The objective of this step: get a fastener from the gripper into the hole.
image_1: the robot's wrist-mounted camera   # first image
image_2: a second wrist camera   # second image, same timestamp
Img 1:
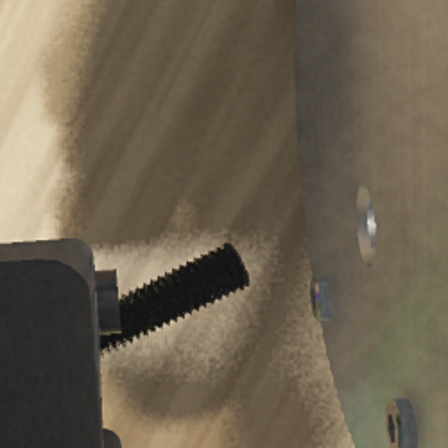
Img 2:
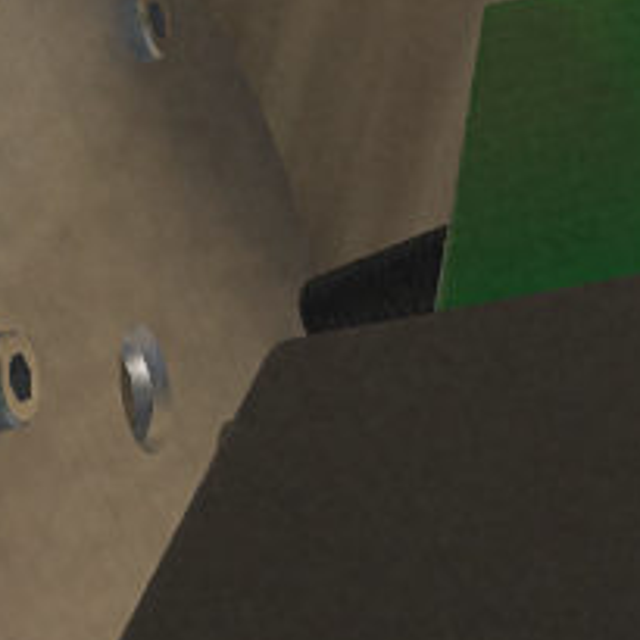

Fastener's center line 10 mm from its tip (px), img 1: (163, 300)
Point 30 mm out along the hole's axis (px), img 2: (539, 316)
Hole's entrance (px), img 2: (146, 388)

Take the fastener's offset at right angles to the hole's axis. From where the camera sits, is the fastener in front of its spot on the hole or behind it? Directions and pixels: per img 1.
behind

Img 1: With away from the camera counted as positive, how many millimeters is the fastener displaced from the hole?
1.1 mm
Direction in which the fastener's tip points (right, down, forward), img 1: [0.90, -0.43, 0.06]
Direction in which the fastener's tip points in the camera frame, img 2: [-0.83, 0.37, 0.42]
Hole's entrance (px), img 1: (365, 225)
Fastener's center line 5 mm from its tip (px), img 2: (377, 295)
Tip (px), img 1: (239, 263)
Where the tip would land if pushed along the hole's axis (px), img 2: (130, 352)

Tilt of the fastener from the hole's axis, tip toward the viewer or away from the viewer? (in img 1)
Away
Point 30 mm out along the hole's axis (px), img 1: (108, 244)
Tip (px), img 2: (324, 316)

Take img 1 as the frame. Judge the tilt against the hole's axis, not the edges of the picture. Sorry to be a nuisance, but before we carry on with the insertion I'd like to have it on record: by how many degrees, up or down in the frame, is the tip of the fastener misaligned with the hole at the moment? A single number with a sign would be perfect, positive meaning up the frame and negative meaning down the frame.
+22°

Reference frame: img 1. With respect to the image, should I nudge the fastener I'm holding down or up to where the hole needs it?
up

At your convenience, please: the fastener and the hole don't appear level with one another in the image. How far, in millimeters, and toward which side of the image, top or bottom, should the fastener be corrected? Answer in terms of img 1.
Toward the top, 3.3 mm
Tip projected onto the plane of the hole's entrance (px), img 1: (366, 254)
